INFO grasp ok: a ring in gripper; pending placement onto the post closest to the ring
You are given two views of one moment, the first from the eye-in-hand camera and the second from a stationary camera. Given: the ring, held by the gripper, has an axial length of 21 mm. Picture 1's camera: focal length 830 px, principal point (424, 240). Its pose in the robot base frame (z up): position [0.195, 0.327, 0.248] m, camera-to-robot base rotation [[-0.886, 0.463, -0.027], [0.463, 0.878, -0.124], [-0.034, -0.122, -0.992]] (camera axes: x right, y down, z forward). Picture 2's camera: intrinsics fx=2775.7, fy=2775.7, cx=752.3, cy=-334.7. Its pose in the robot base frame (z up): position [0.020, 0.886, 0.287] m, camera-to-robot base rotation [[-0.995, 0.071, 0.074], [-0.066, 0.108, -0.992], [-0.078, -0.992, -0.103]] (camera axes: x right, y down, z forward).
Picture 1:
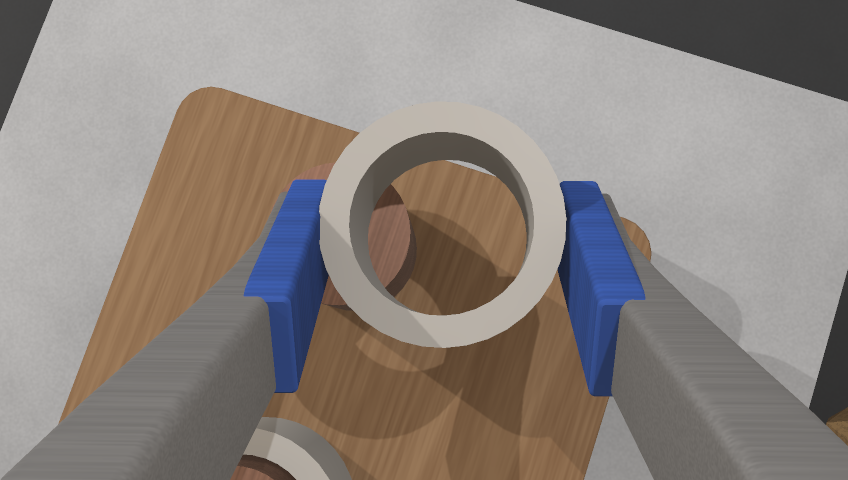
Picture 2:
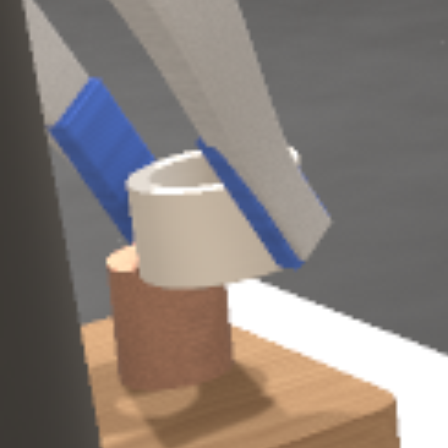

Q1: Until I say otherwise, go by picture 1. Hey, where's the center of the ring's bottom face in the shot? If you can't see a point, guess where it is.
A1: (446, 238)
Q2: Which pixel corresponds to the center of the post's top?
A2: (338, 232)
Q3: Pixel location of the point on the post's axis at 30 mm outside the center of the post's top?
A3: (308, 204)
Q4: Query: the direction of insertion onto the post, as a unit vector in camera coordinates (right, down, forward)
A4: [0.03, 0.12, 0.99]
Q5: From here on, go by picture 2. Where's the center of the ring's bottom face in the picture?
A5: (225, 260)
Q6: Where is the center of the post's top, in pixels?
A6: (164, 254)
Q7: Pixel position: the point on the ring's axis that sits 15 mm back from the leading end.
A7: (216, 193)
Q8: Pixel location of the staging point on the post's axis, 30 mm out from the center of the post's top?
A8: (151, 121)
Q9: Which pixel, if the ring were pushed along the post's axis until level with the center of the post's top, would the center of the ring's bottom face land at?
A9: (225, 264)
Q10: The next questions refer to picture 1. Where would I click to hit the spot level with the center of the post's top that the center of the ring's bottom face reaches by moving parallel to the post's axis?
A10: (446, 238)
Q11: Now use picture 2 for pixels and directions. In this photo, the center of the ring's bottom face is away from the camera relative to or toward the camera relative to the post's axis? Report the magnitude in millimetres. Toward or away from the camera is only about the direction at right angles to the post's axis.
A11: toward, 14 mm
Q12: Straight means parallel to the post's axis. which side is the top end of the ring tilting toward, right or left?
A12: left
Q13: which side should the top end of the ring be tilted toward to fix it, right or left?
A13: right
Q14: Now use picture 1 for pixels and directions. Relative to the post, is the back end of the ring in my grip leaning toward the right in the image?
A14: No
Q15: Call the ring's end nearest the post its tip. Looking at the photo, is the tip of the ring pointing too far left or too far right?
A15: It's pointing too far right.
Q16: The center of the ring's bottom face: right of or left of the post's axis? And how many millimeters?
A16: right, 19 mm
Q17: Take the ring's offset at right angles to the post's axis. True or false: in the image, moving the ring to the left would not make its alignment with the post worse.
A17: True
